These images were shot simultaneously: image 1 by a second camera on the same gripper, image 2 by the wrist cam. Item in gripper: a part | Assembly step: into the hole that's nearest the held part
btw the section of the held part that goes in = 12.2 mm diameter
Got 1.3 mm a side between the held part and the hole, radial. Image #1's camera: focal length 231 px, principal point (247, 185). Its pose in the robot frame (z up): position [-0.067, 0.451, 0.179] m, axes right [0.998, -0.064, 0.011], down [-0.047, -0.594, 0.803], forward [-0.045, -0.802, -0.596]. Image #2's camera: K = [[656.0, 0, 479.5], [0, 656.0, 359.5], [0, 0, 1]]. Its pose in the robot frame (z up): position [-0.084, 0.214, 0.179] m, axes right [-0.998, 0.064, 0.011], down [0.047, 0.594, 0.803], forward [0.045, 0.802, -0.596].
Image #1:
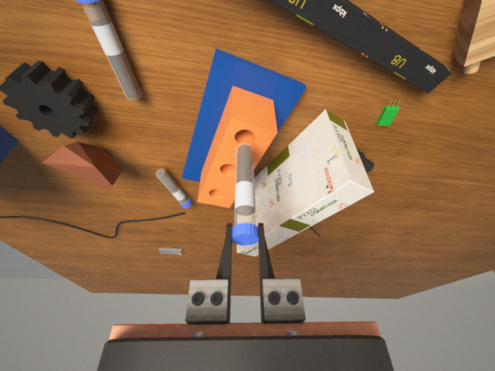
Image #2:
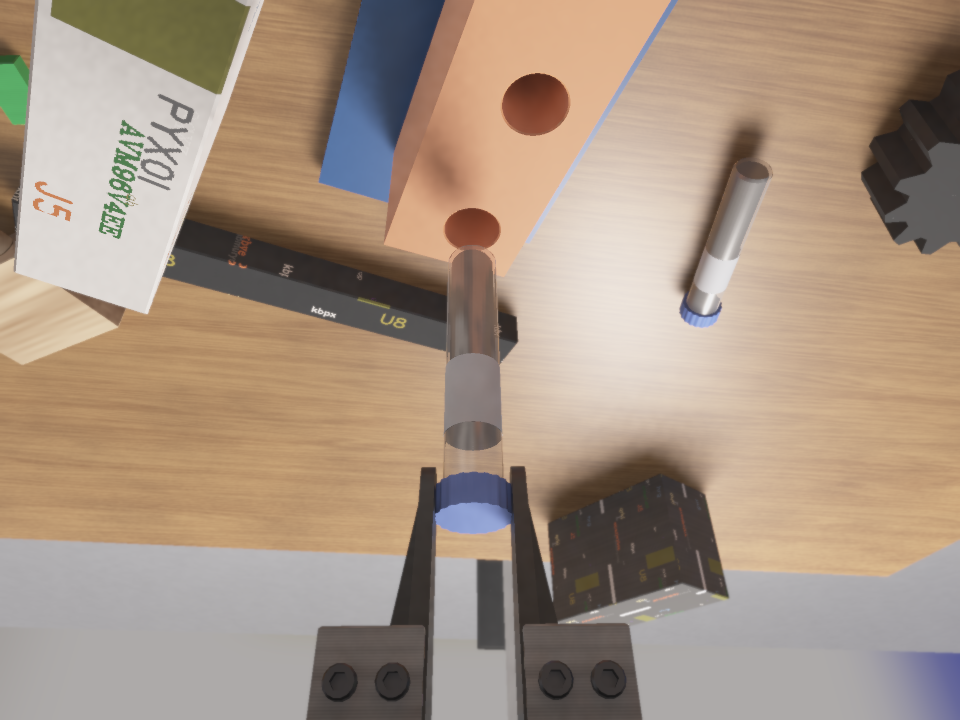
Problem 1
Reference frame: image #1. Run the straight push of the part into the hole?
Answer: Yes. It's lined up and straight, so slide it straight in.
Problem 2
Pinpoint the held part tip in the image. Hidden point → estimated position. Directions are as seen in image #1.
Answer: (244, 148)
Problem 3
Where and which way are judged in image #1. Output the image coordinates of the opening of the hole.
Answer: (244, 137)
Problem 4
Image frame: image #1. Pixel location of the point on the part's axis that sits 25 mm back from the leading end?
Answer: (244, 175)
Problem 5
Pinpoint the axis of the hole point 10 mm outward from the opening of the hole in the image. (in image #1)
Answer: (244, 147)
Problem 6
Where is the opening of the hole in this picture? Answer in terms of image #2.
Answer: (472, 230)
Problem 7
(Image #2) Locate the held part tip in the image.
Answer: (472, 260)
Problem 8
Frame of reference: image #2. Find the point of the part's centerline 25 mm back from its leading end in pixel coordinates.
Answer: (472, 336)
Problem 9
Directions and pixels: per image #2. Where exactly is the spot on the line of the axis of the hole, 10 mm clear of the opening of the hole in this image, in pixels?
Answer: (472, 257)
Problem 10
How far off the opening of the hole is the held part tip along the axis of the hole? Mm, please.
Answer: 11.2 mm
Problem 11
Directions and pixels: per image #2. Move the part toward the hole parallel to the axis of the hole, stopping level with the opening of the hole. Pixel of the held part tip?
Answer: (472, 230)
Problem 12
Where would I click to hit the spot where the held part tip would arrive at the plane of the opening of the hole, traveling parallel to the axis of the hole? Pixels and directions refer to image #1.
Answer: (244, 137)
